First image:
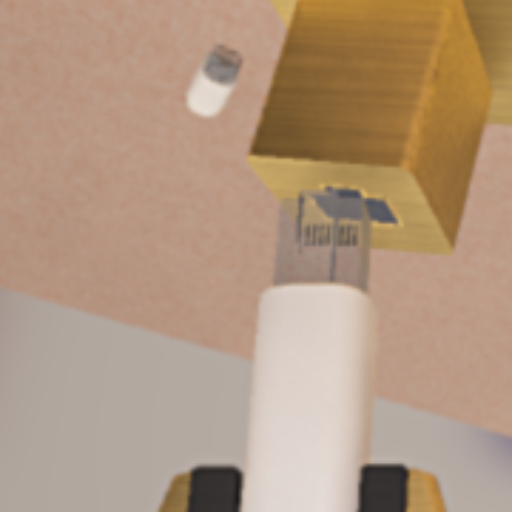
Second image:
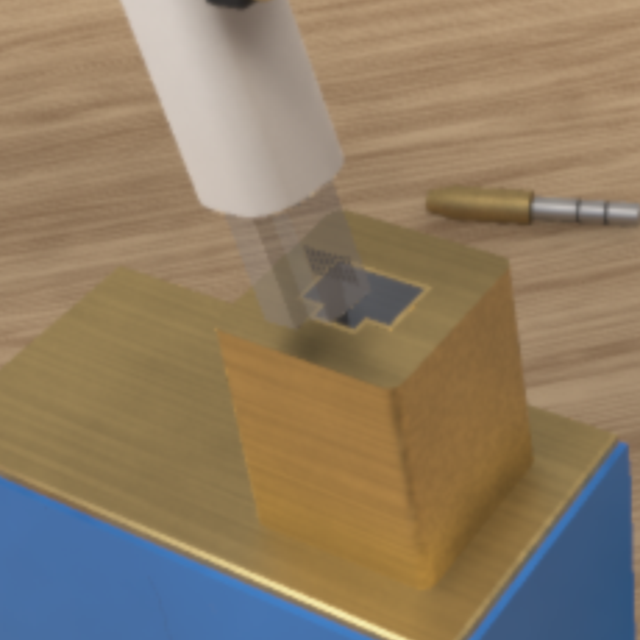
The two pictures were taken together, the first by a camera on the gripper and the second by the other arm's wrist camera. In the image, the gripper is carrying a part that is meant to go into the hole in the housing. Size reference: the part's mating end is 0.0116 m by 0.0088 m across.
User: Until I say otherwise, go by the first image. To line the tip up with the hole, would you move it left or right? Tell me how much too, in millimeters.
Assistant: Right, 3.8 mm
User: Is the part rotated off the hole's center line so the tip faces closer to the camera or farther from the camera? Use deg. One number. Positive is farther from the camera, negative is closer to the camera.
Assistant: 6
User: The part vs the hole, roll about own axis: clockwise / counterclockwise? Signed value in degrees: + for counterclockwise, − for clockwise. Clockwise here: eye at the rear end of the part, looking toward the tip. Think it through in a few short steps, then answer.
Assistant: Across its tip, its midline runs from [286, 210] to [367, 209]
Matched to the hole, that would run from [288, 213] to [366, 205]
So it's rolled about 9° clockwise
Answer: -9
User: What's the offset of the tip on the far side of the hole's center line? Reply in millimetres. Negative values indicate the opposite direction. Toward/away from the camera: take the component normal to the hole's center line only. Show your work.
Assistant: The first image: tip at [327, 209], hole at [355, 208]
The second image: tip at [316, 298], hole at [363, 293]
Let g be the gap along the axis, d the offset away from the first image's camera, and s the offset to the right in the first image
s ≈ -3.8 mm
In the first image it looks 1.4 mm out along the axis: 0.9 g + 0.44 d + 0.01 s = 1.4
In the second image it looks -5.2 mm across the axis (right is positive): 0.94 d - 0.35 s = -5.2
Solving: g = 5.0 mm, d = -6.9 mm
Answer: -6.9
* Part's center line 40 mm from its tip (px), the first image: [308, 478]
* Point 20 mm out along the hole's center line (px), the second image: [338, 147]
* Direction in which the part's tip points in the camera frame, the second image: [0.29, 0.88, 0.39]
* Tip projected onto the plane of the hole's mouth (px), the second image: [323, 333]
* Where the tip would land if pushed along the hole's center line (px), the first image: [335, 179]
